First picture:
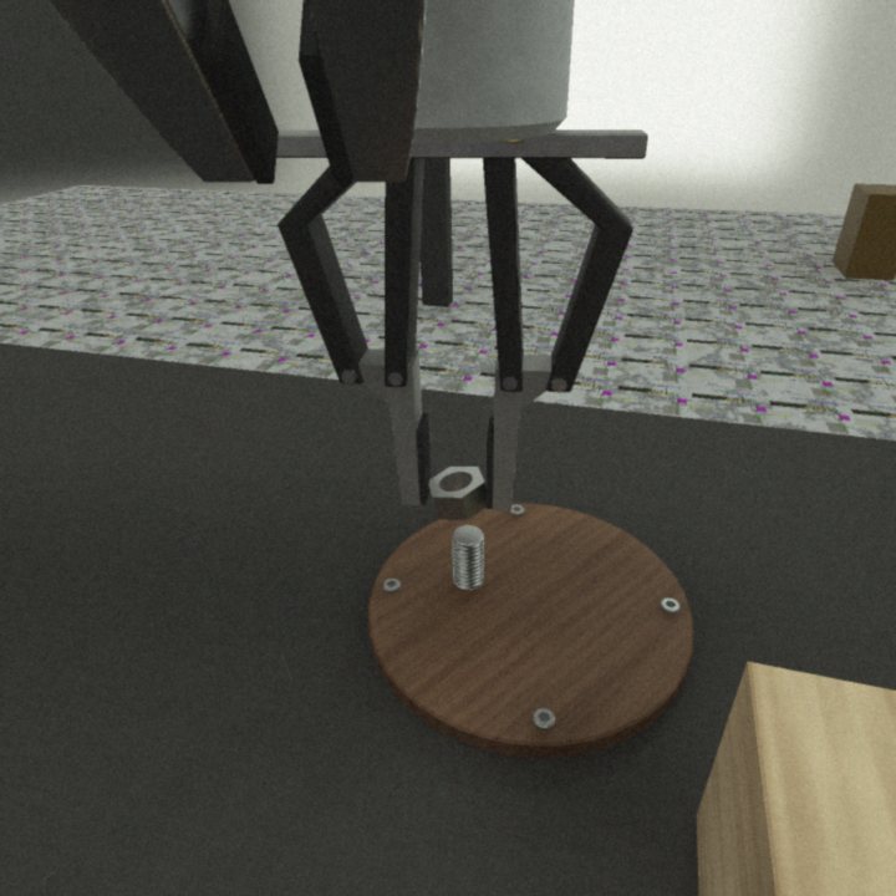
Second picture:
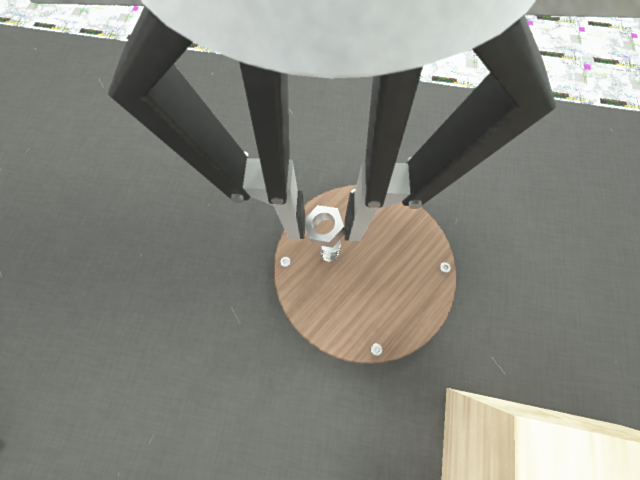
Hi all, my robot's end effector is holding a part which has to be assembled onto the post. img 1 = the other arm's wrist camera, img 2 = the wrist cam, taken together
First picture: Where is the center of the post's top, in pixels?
(467, 534)
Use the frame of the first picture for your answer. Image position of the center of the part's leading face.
(461, 504)
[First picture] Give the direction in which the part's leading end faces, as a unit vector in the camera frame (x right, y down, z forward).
[0.21, 0.85, 0.48]
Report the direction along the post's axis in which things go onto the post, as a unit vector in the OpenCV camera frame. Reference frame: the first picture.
[0.01, 0.85, 0.52]
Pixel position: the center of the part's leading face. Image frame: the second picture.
(326, 230)
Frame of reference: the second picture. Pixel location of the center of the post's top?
(330, 242)
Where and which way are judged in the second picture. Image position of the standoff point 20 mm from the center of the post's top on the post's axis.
(332, 231)
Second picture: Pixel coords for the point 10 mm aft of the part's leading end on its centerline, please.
(323, 223)
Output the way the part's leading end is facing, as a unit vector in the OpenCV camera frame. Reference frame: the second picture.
[0.20, 0.33, 0.92]
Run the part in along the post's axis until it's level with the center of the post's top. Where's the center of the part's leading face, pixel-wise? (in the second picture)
(326, 236)
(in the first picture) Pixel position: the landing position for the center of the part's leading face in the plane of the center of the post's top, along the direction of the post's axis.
(461, 527)
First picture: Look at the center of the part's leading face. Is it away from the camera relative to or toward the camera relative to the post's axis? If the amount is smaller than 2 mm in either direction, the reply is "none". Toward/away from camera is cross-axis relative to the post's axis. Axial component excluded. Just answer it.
away
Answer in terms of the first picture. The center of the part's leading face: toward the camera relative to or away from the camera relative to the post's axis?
away
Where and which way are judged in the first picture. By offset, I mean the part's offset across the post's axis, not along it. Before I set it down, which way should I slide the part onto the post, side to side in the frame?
Right
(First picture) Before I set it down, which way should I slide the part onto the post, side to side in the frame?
Right
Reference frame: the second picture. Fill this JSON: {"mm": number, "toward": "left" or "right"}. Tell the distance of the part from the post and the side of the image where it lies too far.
{"mm": 2.9, "toward": "left"}
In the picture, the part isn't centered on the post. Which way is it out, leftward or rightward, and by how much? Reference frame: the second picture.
Leftward, 2.9 mm
